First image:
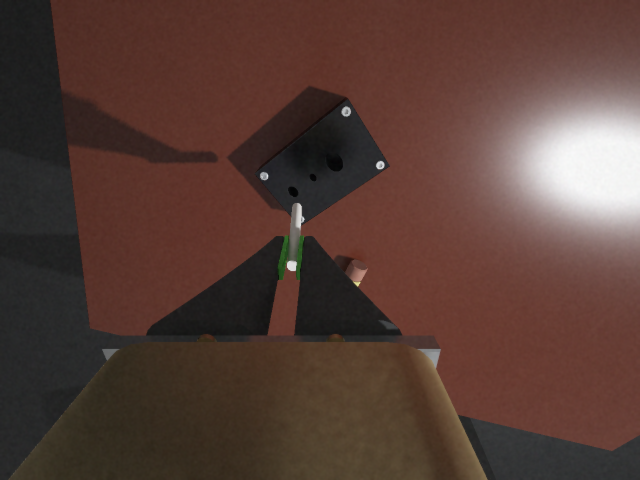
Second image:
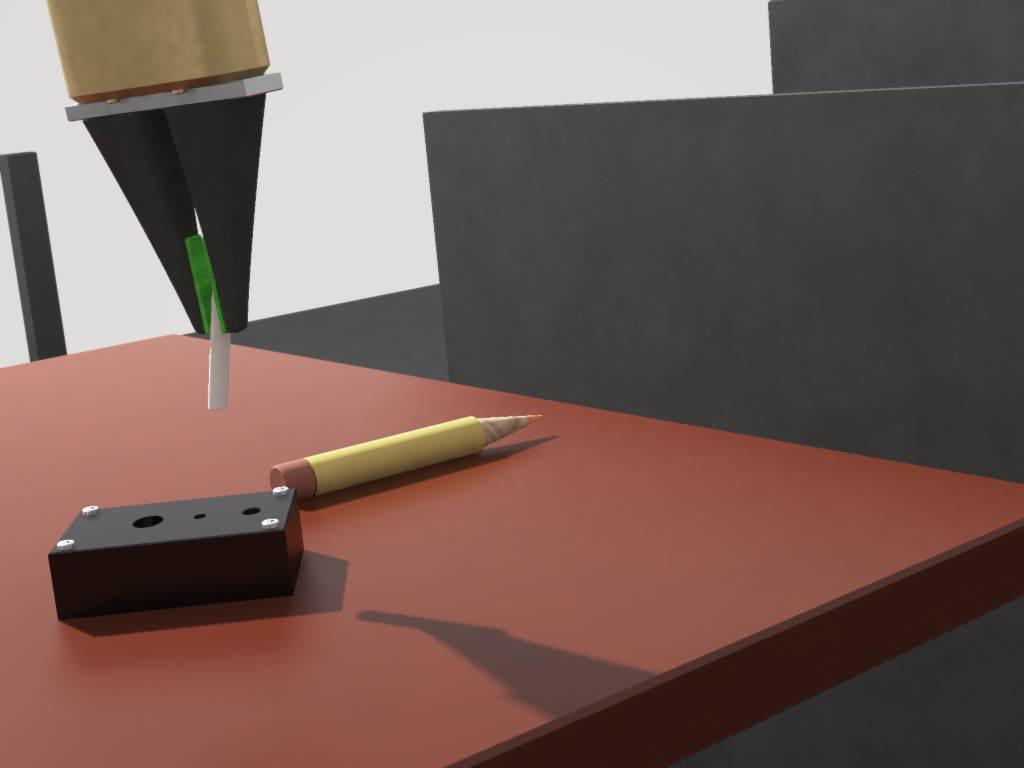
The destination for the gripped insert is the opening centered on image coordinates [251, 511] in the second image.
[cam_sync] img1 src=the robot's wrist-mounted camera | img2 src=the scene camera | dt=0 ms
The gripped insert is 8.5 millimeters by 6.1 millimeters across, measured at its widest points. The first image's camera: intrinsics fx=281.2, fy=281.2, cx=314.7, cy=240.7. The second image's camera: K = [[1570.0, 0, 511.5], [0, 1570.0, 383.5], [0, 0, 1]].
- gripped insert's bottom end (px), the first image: (296, 208)
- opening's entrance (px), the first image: (293, 192)
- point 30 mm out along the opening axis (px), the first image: (288, 207)
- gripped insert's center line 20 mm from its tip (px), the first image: (295, 229)
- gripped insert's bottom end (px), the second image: (217, 409)
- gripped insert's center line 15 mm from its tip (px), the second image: (219, 368)
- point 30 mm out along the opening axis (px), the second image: (241, 433)
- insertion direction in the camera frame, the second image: [0.09, 0.97, 0.21]
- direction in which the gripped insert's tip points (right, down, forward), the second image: [-0.03, 1.00, -0.04]
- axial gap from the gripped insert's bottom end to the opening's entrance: 39.8 mm
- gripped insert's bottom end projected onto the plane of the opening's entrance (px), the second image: (231, 512)
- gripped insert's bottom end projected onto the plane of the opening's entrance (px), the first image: (301, 187)
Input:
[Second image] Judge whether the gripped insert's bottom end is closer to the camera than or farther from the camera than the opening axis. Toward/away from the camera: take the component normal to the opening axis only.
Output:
farther
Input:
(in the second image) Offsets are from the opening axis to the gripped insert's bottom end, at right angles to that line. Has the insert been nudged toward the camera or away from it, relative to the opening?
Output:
Away from it
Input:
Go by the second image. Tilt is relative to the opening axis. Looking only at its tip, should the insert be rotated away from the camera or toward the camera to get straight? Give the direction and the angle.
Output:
Away from the camera, 12.6°
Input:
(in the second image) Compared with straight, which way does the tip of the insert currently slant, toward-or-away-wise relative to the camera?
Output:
Toward the camera
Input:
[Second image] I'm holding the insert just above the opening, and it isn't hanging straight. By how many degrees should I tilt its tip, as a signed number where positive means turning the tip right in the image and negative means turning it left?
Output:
9.3°
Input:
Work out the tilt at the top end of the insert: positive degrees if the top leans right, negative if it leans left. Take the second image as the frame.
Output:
+9.3°
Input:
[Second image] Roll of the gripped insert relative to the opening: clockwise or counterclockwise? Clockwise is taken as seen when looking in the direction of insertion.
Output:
clockwise
